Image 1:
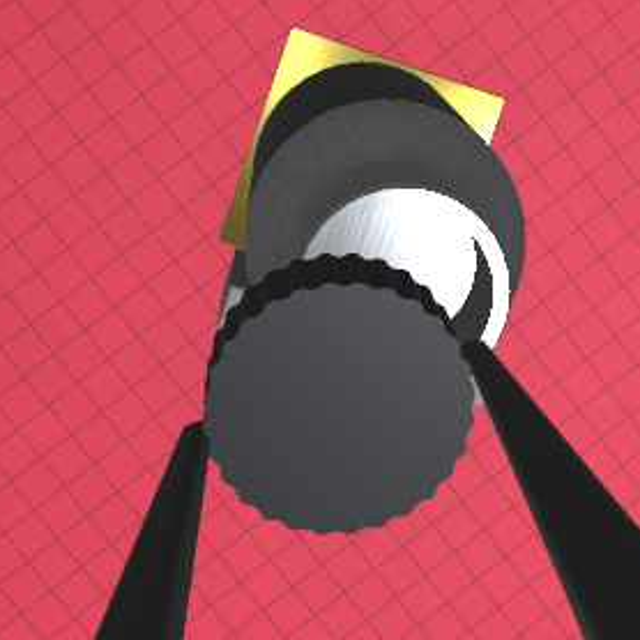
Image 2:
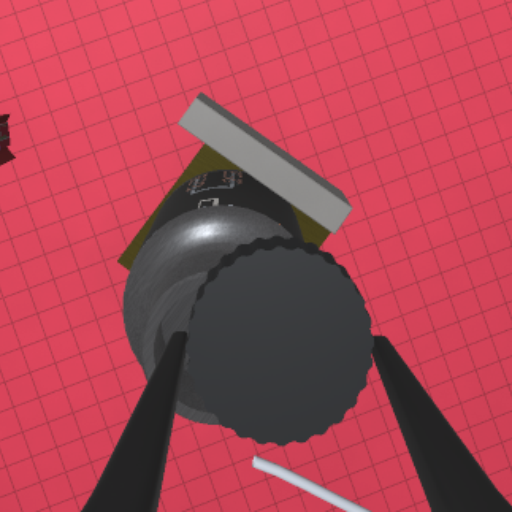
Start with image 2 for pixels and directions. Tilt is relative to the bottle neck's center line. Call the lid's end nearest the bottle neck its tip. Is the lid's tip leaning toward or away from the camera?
It's leaning away from the camera.

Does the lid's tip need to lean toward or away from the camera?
It needs to lean toward the camera.

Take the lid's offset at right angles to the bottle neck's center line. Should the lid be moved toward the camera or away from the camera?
away from the camera

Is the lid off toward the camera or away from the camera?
toward the camera

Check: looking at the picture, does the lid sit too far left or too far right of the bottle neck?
Too far right
